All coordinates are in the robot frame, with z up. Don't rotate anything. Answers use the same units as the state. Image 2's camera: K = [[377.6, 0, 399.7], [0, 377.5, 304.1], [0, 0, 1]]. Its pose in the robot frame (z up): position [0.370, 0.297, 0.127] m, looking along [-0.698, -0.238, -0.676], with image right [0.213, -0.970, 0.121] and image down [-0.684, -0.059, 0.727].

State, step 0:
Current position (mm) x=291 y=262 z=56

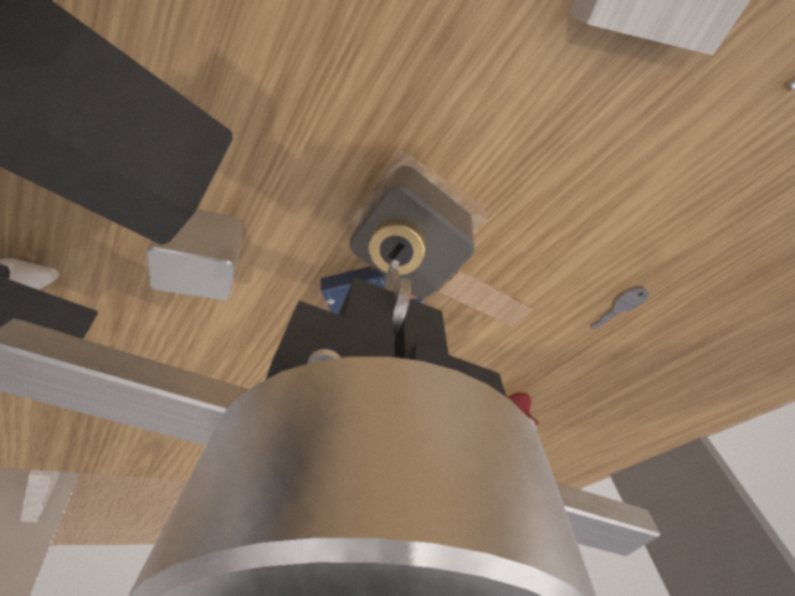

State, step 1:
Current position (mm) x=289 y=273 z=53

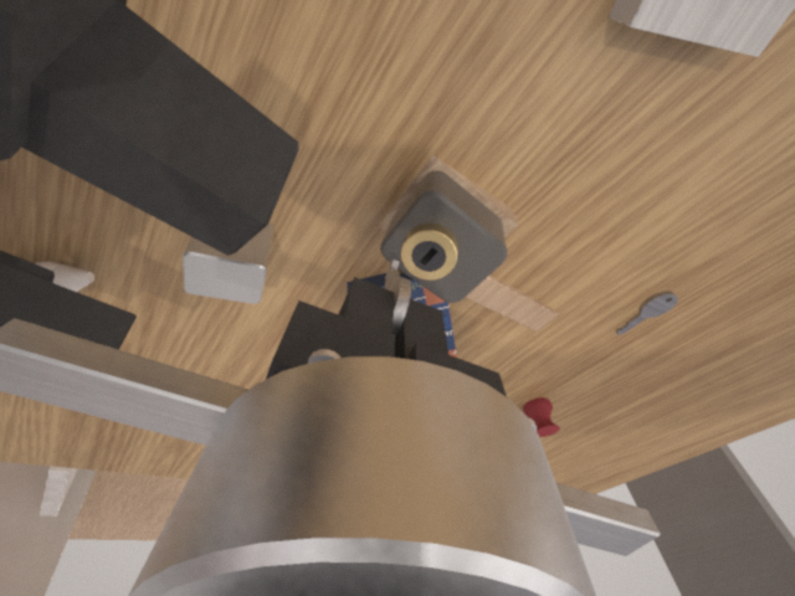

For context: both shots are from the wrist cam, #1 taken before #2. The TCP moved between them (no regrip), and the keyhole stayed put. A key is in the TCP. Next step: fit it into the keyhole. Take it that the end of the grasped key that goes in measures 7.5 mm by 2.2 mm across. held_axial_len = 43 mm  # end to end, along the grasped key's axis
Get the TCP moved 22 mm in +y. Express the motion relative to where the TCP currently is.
x=0 y=22 z=0
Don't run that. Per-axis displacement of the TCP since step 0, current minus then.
x=-2 y=11 z=-3
